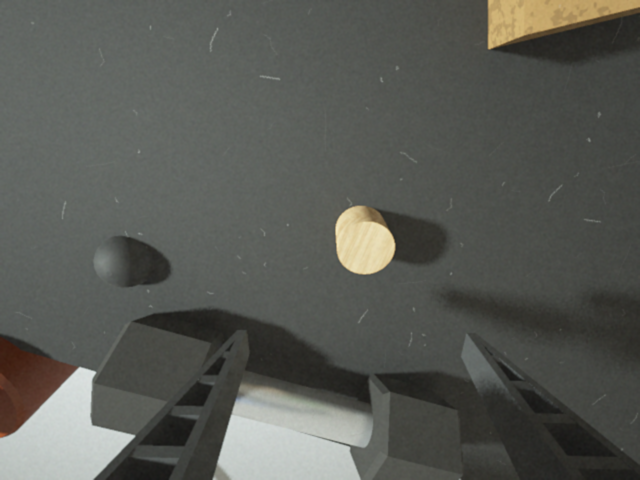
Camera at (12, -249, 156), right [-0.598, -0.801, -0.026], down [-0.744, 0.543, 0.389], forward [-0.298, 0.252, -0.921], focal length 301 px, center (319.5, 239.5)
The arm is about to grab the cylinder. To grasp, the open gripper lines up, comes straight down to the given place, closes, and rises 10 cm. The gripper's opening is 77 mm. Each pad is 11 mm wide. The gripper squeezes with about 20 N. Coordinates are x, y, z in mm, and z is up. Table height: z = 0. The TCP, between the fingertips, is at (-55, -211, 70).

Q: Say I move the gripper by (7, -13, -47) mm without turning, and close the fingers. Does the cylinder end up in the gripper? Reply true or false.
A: true

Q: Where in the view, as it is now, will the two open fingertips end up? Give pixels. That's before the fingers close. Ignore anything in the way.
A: (282, 252) and (441, 253)

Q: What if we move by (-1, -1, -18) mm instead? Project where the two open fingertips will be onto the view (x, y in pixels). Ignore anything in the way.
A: (262, 312) and (449, 315)

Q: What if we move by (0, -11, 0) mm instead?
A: (271, 327) and (493, 330)
